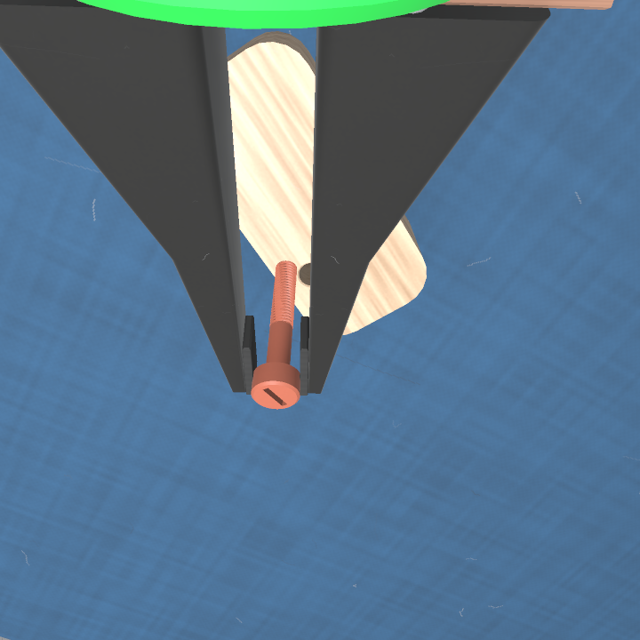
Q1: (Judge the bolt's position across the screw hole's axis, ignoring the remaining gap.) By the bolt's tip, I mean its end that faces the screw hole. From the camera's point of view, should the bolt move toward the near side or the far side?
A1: Toward the far side.
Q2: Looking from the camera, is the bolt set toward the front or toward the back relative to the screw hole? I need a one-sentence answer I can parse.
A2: It is set toward the front.
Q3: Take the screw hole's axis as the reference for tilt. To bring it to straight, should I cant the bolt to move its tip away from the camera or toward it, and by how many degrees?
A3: Tip away from the camera, 21°
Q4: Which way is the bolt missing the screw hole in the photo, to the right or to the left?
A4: It's missing it to the left.
